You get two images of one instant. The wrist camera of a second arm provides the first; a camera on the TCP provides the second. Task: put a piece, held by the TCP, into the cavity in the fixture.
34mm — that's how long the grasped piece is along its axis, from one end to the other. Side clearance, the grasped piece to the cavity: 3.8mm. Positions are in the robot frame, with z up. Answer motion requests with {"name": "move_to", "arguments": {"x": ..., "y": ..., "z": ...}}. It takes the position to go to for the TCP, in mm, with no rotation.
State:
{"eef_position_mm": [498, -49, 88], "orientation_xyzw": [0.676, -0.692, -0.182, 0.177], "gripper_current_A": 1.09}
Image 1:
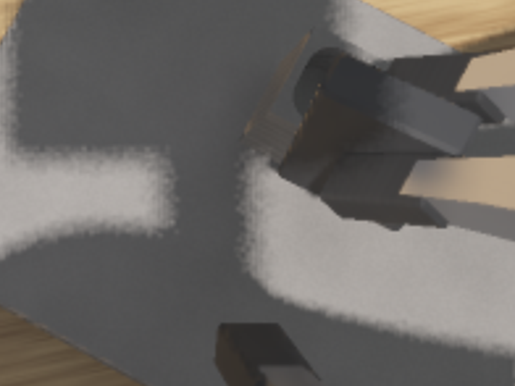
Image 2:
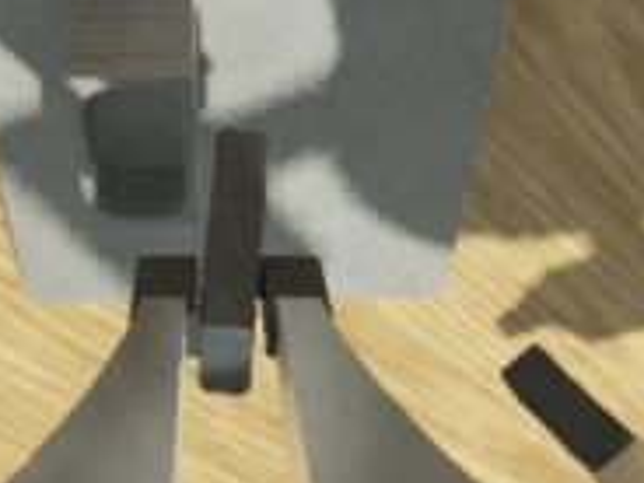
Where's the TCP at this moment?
[498, -49, 88]
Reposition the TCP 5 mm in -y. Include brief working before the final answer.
Now at [498, -49, 88]
Move by [0, -5, 0]
x: 498 + 0 = 498
y: -49 - 5 = -54
z: 88 + 0 = 88
Final answer: {"name": "move_to", "arguments": {"x": 498, "y": -54, "z": 88}}
